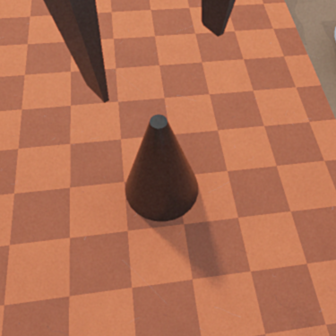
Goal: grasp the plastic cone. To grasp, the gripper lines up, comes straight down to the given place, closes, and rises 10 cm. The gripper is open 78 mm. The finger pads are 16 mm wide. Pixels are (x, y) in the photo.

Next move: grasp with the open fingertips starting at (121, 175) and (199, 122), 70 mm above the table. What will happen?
It's held firmly, and lifts cleanly.
